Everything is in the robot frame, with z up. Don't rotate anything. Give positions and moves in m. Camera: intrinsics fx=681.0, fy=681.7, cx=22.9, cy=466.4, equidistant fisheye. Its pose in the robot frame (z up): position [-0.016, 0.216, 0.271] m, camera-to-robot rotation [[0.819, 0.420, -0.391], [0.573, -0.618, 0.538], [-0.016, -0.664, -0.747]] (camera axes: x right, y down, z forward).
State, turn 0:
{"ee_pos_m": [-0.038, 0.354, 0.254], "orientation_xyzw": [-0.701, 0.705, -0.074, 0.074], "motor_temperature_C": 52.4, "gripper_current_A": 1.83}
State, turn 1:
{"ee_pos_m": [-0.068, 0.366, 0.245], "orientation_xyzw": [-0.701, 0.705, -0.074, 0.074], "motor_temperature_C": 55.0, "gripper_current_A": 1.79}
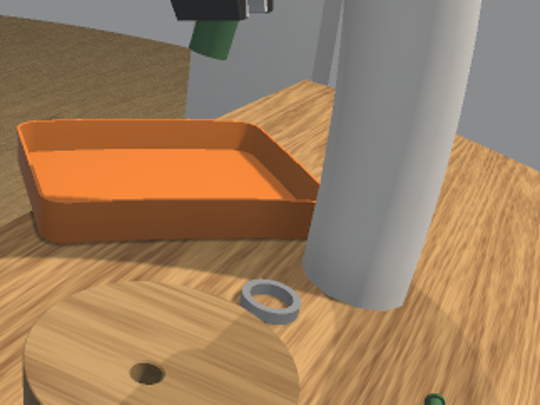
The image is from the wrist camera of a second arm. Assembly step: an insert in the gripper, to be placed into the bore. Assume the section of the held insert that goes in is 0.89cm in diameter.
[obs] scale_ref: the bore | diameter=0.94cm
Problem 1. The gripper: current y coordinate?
0.366 m
